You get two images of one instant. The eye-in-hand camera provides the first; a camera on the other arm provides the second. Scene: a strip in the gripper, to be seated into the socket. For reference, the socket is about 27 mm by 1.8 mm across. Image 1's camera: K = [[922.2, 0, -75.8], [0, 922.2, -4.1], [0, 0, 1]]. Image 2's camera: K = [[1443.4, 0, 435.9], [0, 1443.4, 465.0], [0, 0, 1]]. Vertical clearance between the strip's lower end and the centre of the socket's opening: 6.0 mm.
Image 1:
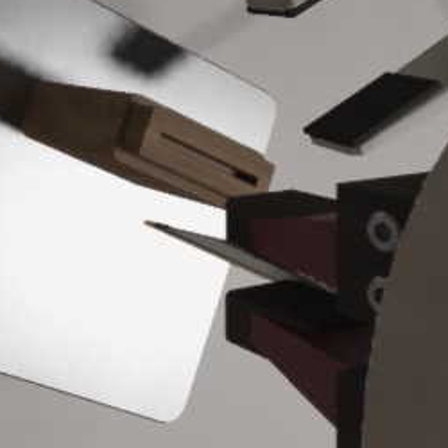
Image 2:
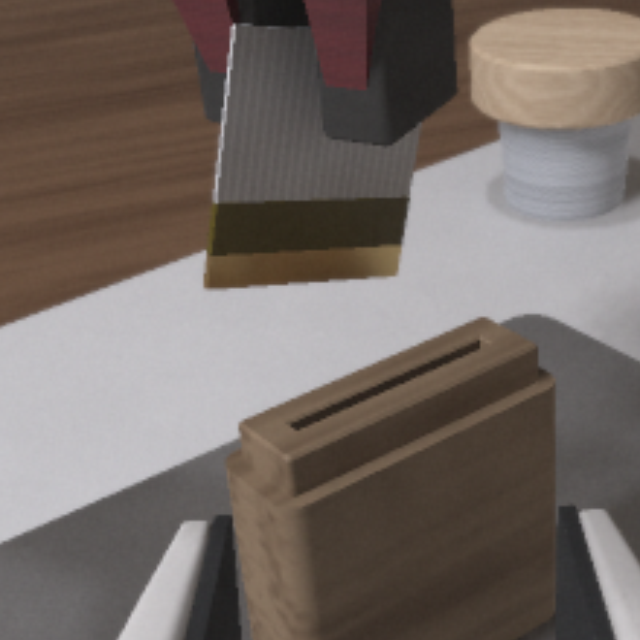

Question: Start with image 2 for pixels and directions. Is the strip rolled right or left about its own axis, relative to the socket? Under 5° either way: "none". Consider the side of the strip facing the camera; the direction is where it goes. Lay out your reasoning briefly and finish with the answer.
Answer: Across its leading end, its midline runs from [205, 288] to [394, 274]
Matched to the socket, that would run from [208, 290] to [391, 273]
So it's rolled about 3° left
Answer: none
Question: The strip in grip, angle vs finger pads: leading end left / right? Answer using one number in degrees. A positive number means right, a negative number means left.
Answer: -8
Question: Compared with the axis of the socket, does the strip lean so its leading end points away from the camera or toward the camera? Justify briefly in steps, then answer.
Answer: If it were straight, the strip would be seen about 64° from end-on
It's seen about 71° from end-on
Its tail end leans 71 - 64 = 7° away from the camera, so its leading end points toward the camera
Answer: Toward
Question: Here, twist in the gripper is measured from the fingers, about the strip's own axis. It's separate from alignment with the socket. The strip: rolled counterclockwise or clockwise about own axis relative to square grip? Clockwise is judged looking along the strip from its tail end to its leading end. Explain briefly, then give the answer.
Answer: Across its leading end, its midline runs from [205, 288] to [394, 274]
Square in the fingers, that would run from [240, 305] to [360, 259]
So it's rolled about 25° clockwise
Answer: Clockwise
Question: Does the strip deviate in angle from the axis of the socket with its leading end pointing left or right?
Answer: Left
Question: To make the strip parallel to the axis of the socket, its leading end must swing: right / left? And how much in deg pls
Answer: Right, 13°
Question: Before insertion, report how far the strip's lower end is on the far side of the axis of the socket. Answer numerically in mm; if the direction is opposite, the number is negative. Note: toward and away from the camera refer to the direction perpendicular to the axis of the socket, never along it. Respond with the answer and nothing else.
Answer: 14.4
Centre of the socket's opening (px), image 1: [210, 160]
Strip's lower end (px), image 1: [203, 248]
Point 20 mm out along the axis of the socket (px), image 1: [287, 177]
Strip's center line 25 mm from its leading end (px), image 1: [278, 268]
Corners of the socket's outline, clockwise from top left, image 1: [162, 132], [258, 178], [255, 186], [159, 141]
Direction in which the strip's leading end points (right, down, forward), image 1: [-0.20, 0.13, 0.97]
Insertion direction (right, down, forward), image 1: [-0.42, 0.01, 0.91]
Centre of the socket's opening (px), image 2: [392, 381]
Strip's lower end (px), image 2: [304, 281]
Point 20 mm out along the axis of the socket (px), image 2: [380, 215]
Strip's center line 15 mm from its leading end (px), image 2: [321, 156]
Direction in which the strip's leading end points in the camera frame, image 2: [-0.17, 0.89, 0.43]
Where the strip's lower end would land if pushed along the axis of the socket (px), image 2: [309, 326]
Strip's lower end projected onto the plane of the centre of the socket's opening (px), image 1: [181, 241]
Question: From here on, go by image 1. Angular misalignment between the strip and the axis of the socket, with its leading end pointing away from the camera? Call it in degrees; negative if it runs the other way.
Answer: 15
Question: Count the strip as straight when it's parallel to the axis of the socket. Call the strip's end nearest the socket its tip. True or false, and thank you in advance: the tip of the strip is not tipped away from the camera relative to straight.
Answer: False
